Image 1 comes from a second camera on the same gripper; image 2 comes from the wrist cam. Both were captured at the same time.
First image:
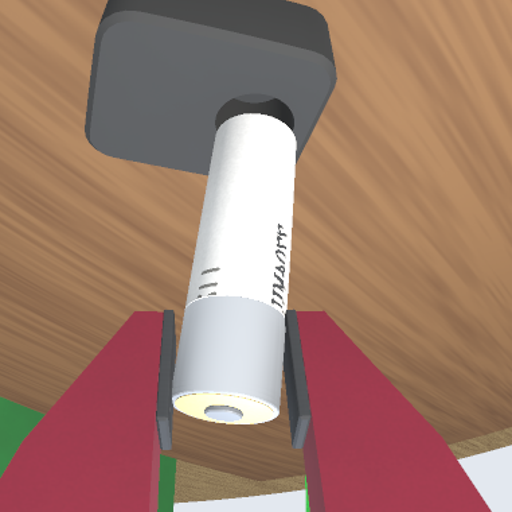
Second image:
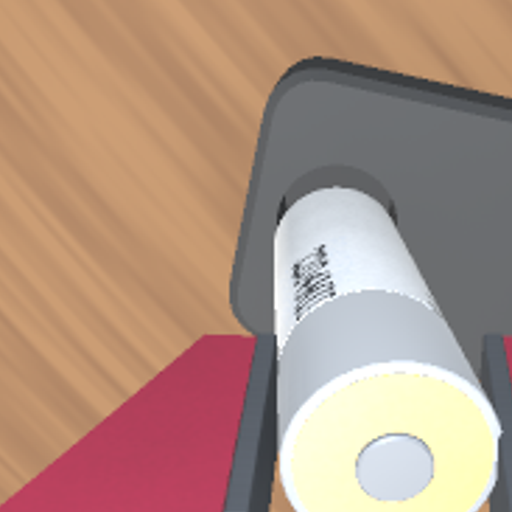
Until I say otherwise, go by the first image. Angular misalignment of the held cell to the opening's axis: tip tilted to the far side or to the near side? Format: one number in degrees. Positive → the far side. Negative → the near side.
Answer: -1
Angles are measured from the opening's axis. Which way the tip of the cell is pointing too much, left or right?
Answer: It points too much to the right.
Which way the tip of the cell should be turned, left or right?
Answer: It should be turned to the left.
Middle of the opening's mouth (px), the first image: (254, 123)
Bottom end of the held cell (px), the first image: (255, 142)
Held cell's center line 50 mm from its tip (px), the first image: (235, 318)
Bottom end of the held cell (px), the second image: (336, 247)
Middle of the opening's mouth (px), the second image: (337, 223)
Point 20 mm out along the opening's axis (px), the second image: (335, 260)
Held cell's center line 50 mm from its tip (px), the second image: (369, 374)
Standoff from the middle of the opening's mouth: 8.5 mm
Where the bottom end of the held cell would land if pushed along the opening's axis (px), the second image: (336, 232)
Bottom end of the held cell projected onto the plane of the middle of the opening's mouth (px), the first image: (255, 119)
